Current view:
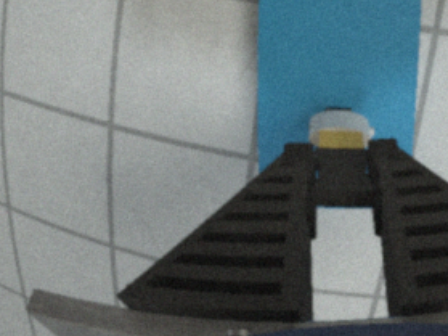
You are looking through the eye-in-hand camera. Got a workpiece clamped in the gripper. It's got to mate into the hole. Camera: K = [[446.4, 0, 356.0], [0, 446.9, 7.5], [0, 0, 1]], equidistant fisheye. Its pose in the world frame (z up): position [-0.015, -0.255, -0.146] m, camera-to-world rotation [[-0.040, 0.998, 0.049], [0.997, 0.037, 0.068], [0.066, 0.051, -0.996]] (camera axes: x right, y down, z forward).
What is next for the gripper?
Swing the workpiece's tail end 7° toward the viewer, pivoting on its tip. Then slide it straight in.
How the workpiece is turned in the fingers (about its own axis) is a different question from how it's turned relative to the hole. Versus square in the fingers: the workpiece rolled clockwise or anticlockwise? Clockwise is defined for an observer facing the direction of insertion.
clockwise
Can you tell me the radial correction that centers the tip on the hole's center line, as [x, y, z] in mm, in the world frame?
[0.0, -0.2, 0.0]
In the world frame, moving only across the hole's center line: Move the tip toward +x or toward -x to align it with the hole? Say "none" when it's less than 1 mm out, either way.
none
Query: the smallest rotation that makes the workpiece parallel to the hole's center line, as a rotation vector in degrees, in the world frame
[0, -7, 0]
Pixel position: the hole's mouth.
x=338, y=114
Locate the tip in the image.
x=339, y=114
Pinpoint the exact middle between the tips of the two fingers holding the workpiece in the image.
x=341, y=156
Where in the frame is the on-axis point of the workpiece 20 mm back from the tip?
x=340, y=143
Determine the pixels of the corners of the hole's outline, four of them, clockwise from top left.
x=325, y=106, x=351, y=107, x=351, y=121, x=325, y=121
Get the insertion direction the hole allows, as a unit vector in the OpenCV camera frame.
[-0.07, -0.05, 1.00]
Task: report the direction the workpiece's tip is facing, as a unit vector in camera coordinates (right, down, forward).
[-0.06, -0.18, 0.98]
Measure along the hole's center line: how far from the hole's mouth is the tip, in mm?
0.4 mm
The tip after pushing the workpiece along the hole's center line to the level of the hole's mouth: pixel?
x=339, y=114
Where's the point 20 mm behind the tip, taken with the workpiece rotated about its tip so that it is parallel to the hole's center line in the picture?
x=341, y=135
